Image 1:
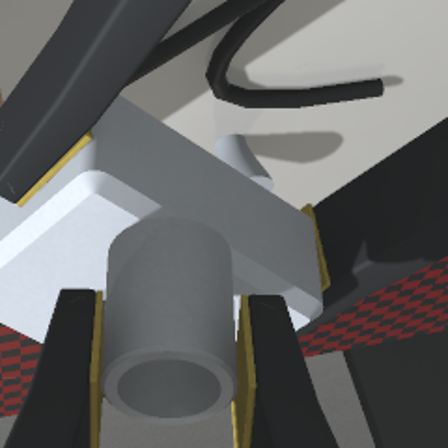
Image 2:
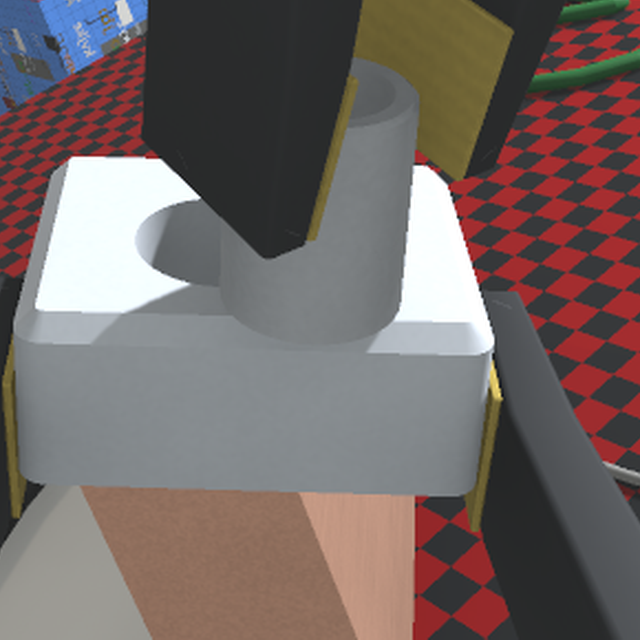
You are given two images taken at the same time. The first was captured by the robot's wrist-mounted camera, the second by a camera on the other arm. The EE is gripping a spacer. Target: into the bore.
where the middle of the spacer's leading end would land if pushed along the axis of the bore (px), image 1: (169, 250)
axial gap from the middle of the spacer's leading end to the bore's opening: 1.3 mm
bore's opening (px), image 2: (220, 239)

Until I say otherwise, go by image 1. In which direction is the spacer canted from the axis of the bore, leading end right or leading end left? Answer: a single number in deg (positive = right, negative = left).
0.0
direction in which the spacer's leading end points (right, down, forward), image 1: [0.04, -0.69, 0.72]
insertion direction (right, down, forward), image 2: [-0.02, 0.91, 0.41]
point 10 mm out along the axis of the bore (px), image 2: (223, 142)
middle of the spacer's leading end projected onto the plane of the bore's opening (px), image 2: (309, 304)
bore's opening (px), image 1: (161, 314)
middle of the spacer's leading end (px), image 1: (169, 258)

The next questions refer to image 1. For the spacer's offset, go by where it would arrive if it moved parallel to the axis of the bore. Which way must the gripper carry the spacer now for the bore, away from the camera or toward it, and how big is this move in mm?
Away from the camera, 12.7 mm.
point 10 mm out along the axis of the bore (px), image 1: (160, 378)
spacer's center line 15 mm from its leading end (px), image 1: (169, 360)

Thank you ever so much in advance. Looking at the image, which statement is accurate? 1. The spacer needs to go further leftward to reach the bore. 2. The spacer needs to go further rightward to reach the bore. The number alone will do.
1

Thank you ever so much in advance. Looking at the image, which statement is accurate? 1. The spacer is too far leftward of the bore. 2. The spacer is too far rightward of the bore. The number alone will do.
2
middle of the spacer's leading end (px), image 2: (310, 292)
